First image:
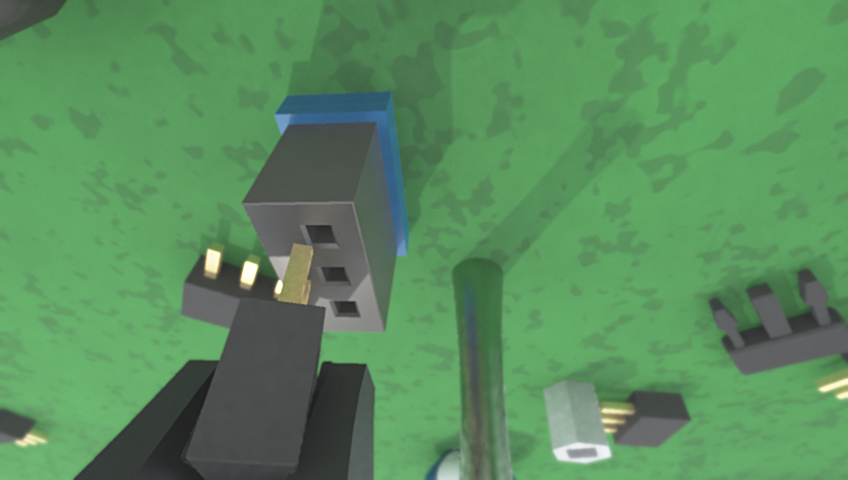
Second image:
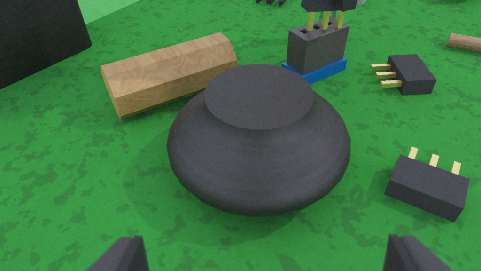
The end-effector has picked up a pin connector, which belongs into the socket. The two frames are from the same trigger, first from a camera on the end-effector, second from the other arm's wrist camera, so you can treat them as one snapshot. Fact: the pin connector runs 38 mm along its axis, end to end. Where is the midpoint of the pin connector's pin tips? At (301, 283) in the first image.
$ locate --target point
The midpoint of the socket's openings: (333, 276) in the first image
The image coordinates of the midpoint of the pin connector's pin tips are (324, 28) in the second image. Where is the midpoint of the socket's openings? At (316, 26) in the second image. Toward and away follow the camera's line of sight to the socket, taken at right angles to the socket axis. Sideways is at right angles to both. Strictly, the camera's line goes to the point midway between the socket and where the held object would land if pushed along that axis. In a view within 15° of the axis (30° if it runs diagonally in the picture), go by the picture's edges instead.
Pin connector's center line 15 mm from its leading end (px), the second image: (327, 8)
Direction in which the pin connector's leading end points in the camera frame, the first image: [0.01, -0.77, 0.64]
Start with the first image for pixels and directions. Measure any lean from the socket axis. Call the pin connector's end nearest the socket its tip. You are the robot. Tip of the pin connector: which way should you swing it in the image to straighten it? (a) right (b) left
a
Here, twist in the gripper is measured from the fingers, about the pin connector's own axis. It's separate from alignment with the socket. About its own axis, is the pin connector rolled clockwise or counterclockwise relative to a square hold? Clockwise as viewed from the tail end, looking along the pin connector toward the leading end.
Clockwise
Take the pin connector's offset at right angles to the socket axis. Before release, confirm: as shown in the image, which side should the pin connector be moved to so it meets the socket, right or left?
Right
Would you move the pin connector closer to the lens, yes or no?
Yes
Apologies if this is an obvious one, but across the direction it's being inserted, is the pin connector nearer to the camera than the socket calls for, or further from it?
further
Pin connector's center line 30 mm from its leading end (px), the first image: (266, 431)
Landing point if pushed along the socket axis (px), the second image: (323, 30)
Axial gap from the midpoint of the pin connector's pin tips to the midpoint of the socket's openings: 1 mm
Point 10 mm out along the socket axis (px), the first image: (322, 315)
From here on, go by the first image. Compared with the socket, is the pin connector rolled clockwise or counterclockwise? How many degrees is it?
Clockwise, 18 degrees
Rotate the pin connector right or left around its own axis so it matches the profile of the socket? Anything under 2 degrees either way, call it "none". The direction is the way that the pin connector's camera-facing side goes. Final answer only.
Left
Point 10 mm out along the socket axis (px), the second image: (318, 14)
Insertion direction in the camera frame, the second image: [0.02, 0.72, 0.69]
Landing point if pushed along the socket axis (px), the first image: (303, 278)
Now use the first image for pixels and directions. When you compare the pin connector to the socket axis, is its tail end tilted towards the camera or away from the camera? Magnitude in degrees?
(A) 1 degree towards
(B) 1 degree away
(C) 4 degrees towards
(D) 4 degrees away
D
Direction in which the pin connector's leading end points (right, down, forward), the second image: [-0.03, 0.78, 0.62]
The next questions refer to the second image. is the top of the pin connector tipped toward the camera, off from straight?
no
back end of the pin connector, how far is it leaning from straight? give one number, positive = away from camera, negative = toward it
+6°
